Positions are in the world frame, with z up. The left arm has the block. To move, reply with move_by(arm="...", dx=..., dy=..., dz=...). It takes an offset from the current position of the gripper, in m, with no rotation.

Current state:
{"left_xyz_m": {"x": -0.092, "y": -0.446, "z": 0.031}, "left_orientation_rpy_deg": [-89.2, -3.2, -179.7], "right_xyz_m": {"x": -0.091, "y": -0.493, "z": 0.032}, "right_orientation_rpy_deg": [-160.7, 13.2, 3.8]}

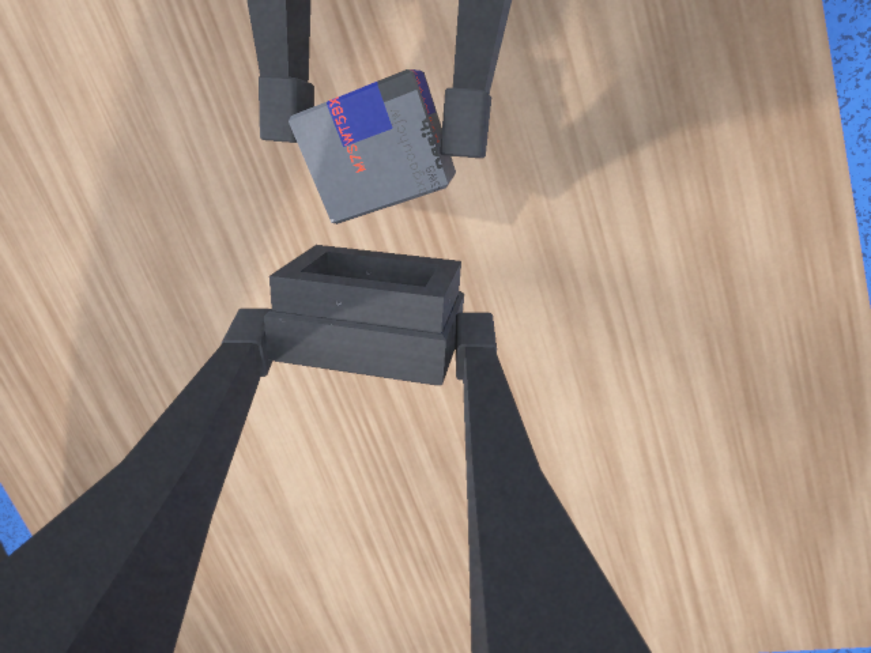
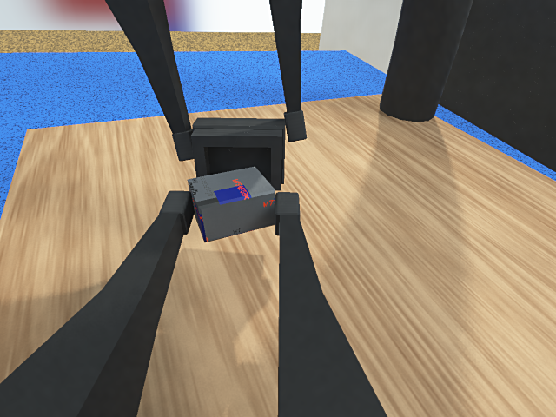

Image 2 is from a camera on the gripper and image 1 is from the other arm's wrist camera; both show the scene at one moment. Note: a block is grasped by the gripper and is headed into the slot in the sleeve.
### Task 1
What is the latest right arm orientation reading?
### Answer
[-160.7, 13.2, 3.8]

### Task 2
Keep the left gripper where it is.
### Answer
move_by(arm="left", dx=0.000, dy=0.000, dz=0.000)
